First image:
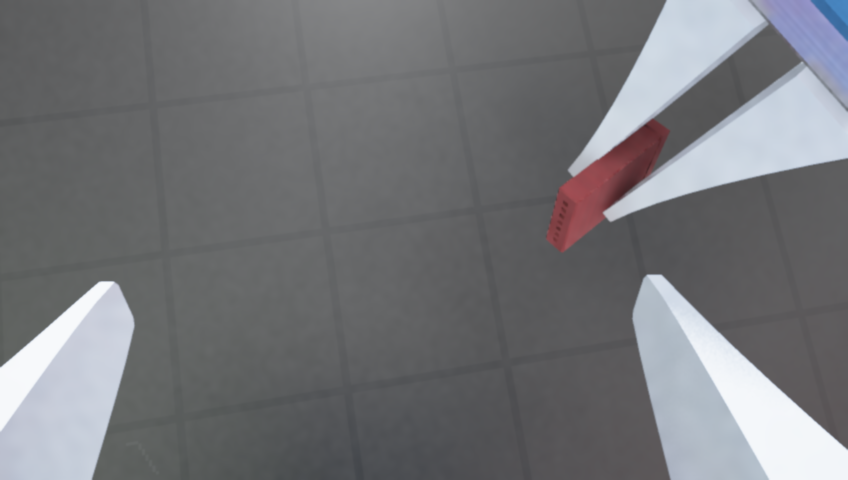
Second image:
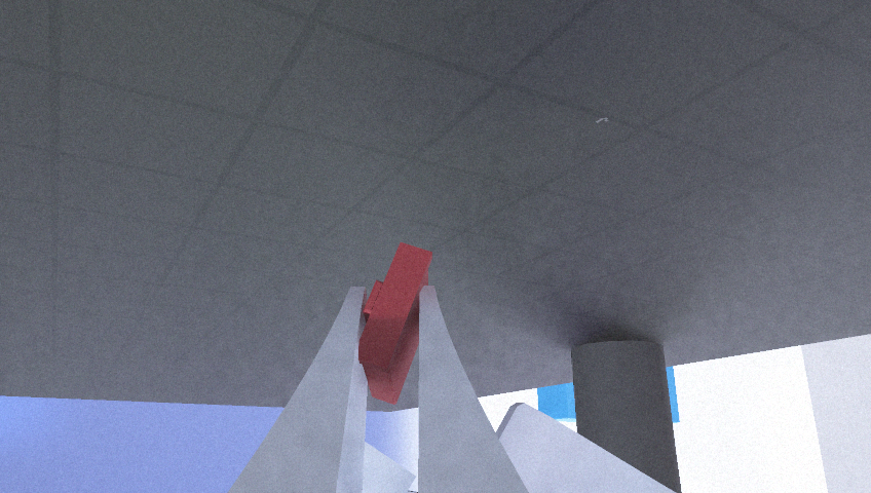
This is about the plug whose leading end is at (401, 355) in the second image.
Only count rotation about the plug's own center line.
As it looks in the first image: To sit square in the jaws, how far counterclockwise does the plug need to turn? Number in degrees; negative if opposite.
-20
